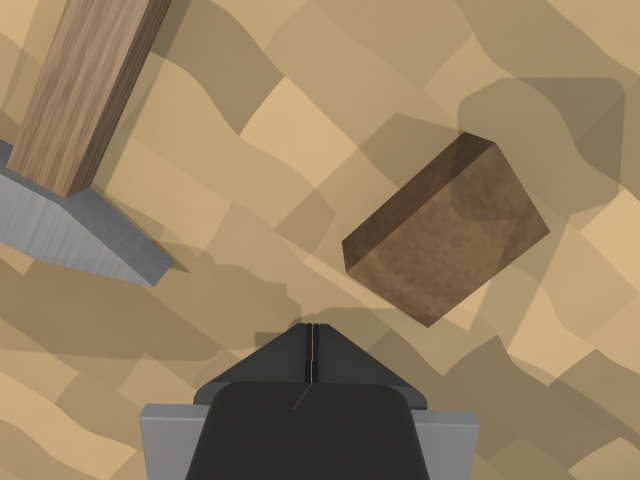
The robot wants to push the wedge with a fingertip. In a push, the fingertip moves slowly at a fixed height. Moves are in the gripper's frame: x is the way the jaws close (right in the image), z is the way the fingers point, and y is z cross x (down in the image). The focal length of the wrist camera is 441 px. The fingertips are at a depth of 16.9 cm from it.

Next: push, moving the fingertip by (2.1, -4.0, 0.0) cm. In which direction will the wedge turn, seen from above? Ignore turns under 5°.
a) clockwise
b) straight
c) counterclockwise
a

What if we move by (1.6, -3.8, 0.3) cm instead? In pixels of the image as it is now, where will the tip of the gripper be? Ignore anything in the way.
(359, 246)

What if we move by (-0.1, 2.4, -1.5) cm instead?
(308, 418)

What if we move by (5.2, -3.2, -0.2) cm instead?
(460, 270)

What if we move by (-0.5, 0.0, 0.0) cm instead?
(299, 339)

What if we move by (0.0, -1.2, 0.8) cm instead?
(313, 302)
